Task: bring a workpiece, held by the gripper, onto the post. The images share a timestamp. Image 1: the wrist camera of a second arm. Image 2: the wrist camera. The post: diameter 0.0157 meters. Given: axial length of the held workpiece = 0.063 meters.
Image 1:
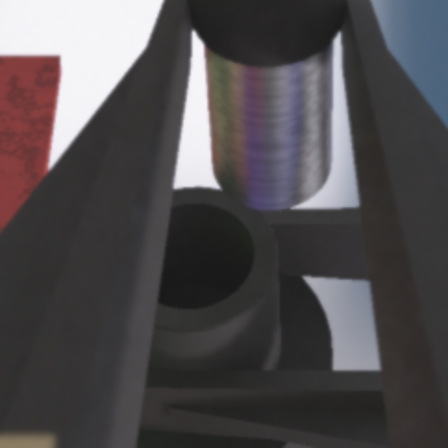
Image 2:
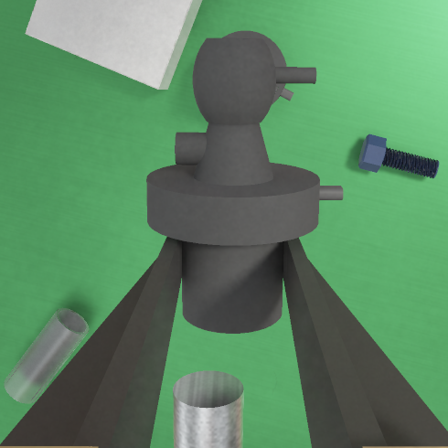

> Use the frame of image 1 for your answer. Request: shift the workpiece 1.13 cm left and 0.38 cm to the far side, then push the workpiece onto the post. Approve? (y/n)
No. That move goes the wrong way. Shift the workpiece 1.13 cm right and 0.38 cm to the far side. Then push it straight on.
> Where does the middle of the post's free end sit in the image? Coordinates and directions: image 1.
(271,161)
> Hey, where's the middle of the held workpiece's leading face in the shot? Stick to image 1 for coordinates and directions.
(191,254)
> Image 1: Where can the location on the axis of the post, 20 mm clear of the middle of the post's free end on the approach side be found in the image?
(274,254)
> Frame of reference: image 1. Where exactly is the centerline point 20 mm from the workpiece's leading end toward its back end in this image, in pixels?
(199,338)
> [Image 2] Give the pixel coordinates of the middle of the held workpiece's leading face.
(232,312)
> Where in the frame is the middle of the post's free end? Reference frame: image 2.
(208,388)
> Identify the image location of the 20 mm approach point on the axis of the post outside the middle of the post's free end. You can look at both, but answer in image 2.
(208,304)
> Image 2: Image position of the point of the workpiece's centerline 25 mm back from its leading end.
(233,208)
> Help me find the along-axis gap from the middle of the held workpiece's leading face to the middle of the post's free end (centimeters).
1.34
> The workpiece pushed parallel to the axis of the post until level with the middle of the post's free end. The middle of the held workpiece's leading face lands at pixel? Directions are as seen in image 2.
(231,364)
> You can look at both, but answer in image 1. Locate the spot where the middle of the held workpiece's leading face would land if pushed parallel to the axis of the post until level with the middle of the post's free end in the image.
(185,190)
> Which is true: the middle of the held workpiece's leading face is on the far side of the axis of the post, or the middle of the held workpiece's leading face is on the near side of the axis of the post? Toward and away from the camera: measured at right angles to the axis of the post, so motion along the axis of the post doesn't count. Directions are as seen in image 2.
Far side
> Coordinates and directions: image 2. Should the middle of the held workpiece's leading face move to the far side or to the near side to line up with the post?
Near side
